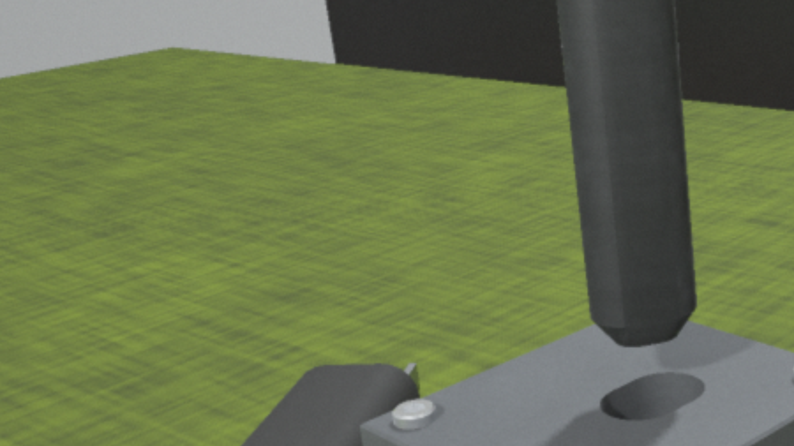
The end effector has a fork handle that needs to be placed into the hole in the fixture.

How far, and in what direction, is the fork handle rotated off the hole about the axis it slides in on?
30 degrees clockwise
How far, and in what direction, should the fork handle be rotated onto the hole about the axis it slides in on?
30 degrees counterclockwise
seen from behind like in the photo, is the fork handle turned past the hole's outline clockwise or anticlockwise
clockwise
